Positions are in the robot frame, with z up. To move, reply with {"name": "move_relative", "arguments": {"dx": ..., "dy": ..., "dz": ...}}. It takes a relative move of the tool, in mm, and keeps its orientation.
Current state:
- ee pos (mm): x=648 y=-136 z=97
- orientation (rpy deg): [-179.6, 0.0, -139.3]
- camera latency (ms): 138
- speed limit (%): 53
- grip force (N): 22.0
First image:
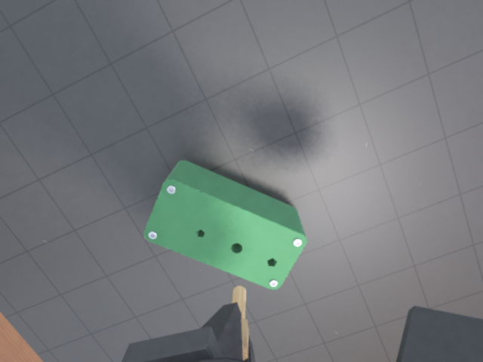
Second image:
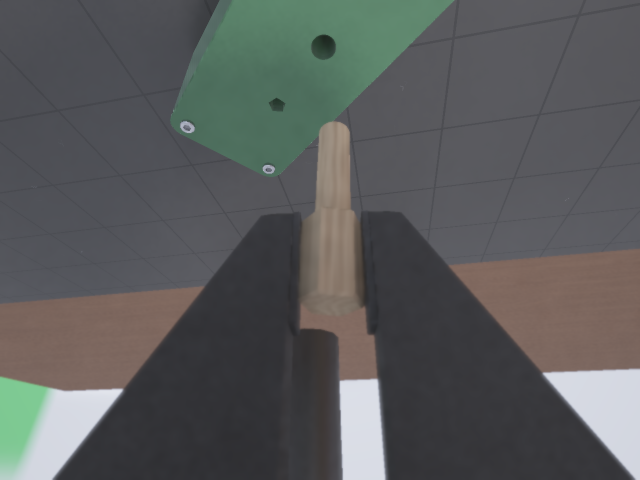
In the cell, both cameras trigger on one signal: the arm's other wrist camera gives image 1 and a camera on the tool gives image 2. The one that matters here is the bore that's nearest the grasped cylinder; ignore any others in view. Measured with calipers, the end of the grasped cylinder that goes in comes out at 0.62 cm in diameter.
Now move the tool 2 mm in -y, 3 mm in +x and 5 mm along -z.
{"name": "move_relative", "arguments": {"dx": 3, "dy": -2, "dz": -5}}
